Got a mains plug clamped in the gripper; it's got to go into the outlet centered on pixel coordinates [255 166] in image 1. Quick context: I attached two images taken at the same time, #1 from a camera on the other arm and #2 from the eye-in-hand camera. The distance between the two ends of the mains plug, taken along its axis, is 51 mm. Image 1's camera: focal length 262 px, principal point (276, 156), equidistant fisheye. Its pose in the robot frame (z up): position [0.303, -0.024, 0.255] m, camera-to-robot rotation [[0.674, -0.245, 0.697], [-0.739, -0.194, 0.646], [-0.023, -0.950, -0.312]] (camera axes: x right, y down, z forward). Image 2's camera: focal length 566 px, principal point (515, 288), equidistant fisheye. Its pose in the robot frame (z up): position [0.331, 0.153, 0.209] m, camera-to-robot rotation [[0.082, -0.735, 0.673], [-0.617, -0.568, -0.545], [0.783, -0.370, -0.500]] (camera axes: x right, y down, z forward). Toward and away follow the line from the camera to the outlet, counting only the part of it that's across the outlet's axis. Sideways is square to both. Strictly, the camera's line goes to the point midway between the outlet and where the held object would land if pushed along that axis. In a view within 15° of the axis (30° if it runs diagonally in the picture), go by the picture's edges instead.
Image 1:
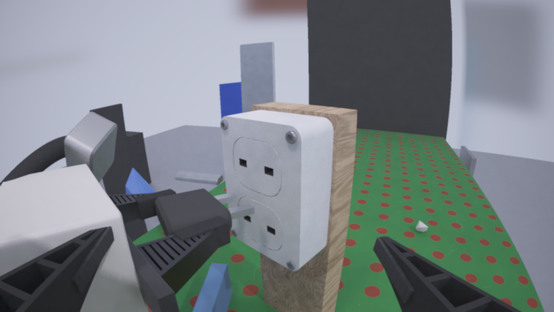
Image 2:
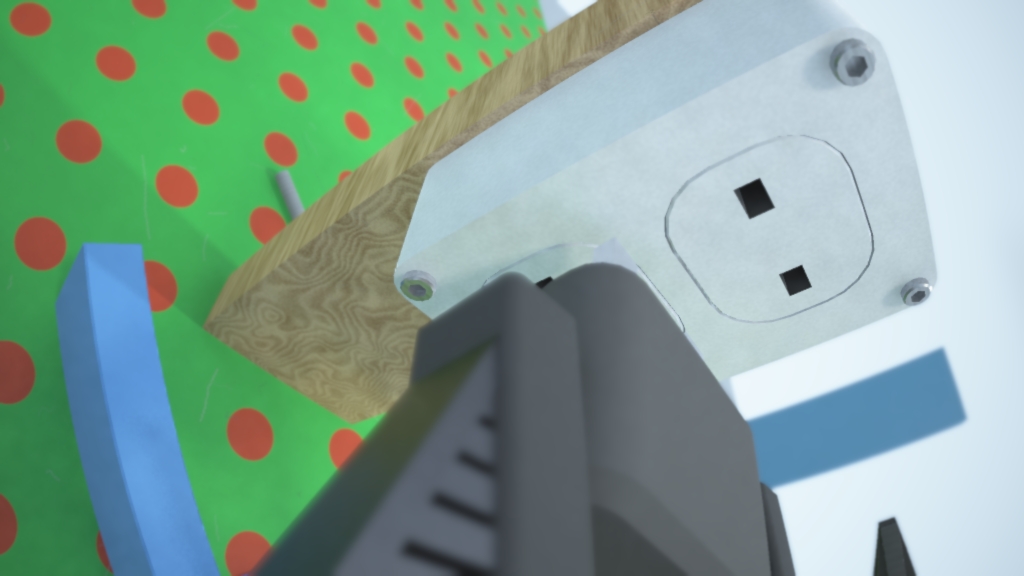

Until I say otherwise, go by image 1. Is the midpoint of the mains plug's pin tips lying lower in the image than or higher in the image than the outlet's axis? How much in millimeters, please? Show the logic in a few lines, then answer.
Tip at (243, 202), outlet at (255, 166)
Gap along the axis ≈ 6.6 mm
Pushed straight in, it lands at (251, 198)
Its miss has a component of 27.5 px down in the image
Scale that way ≈ 1.66 px/mm
Offset = 27.5 / 1.66 = 16.6 mm
So: lower, 16.6 mm
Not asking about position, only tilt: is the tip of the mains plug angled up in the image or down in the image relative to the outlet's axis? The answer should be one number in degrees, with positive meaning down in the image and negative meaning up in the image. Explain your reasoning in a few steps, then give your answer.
Tip at (243, 202)
50 mm back along its center line: (163, 220)
If it were straight, that would be at (171, 234)
The difference has a component of 15.7 px up in the image
At about 1.89 px/mm, that's 15.7 / 1.89 = 8.3 mm
Its rear end leans asin(8.3 / 50) = 10° that way, so its tip points down in the image
So: 10
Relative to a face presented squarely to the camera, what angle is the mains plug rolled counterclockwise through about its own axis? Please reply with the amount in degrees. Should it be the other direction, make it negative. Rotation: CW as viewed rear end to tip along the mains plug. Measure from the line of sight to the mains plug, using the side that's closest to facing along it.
-26
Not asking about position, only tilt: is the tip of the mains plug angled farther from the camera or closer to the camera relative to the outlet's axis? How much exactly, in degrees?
closer, 10°
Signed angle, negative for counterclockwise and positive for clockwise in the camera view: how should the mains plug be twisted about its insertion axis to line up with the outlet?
3°
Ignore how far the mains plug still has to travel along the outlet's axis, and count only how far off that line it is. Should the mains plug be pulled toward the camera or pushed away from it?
pulled
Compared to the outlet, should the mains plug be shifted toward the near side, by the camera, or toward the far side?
Toward the near side, 15.8 mm.
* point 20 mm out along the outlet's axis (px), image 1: (228, 176)
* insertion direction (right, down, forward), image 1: [0.67, -0.24, 0.70]
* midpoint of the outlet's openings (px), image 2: (777, 243)
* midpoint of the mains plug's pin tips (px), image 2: (652, 303)
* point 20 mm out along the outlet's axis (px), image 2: (807, 337)
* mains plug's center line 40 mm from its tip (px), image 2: (654, 509)
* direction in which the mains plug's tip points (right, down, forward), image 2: [0.18, -0.56, 0.81]
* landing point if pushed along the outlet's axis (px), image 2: (649, 275)
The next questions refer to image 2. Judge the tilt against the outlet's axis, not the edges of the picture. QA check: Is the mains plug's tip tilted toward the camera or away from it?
The tip is tilted 14° away from the camera.
